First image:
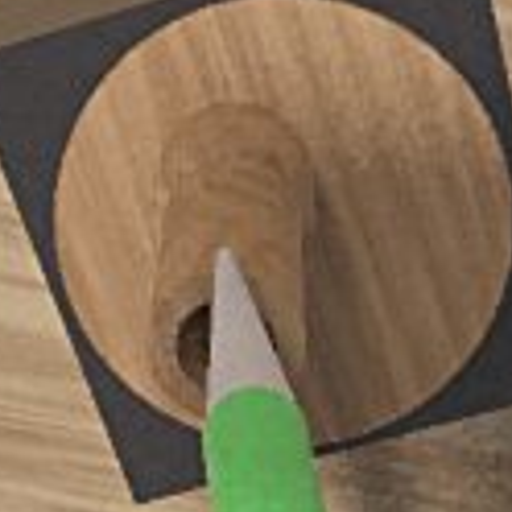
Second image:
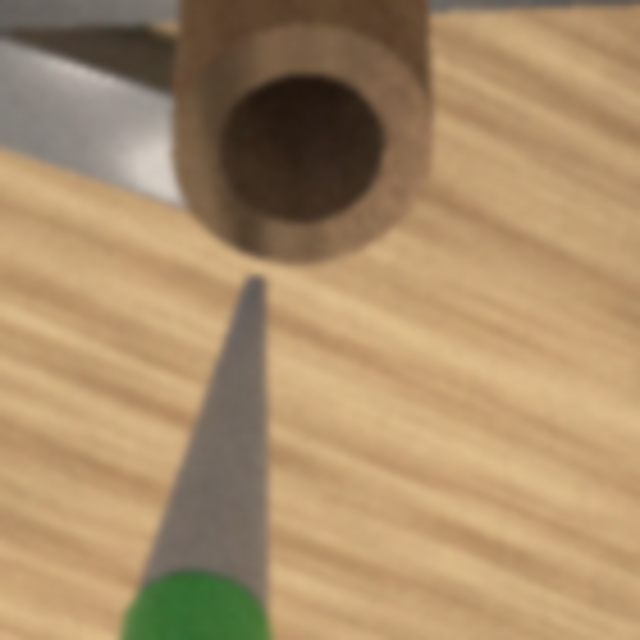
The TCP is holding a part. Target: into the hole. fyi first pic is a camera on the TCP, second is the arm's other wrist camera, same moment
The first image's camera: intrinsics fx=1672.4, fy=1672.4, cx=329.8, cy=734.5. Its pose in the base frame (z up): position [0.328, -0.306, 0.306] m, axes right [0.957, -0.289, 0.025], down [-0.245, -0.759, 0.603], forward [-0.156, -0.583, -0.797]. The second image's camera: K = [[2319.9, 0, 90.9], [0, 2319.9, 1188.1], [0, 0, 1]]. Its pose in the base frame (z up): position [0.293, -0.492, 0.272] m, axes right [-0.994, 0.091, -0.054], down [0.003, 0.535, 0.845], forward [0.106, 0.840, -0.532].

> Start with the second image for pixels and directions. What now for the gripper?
Swing the part's rear end 5 degrees right and 4 degrees farther from the camera, pivoting on its tip. Move the part 3 mm right and 11 mm closer to the camera. Then slide it straight in.
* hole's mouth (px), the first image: (225, 348)
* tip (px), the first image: (224, 255)
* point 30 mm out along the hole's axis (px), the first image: (218, 463)
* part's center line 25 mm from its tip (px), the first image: (241, 353)
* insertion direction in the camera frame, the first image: [-0.02, -0.60, 0.80]
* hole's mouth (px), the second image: (301, 150)
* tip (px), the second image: (255, 284)
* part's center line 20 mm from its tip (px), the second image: (229, 438)
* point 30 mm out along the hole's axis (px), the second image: (299, 418)
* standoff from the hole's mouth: 0 mm
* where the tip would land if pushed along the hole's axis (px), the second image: (255, 282)
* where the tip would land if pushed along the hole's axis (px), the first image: (224, 254)

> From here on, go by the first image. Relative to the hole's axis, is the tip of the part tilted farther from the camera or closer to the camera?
closer

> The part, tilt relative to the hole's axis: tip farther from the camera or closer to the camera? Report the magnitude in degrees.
3 degrees closer
